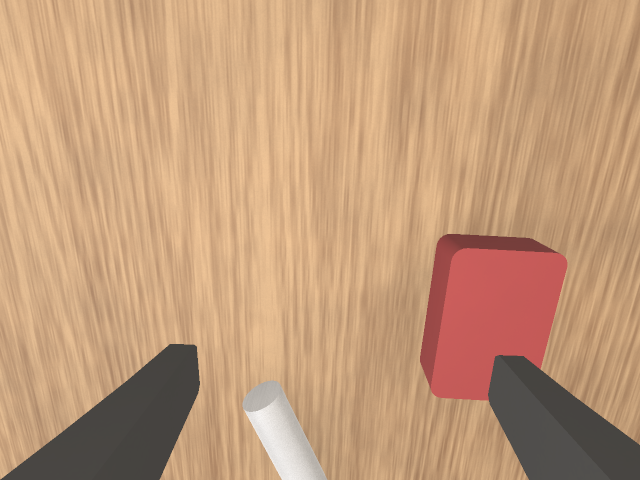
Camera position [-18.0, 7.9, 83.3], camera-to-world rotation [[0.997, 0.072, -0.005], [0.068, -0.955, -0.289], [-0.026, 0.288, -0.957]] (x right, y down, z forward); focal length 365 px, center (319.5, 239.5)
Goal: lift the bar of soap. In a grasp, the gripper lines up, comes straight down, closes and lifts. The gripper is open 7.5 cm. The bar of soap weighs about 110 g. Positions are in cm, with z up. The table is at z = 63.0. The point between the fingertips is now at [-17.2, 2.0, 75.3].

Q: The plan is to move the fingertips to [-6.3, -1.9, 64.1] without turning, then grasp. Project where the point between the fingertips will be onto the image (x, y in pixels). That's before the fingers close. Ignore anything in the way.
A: [519, 321]

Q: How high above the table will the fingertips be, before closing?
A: 1.1 cm

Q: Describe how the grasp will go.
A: A finger hits the bar of soap on the way in.
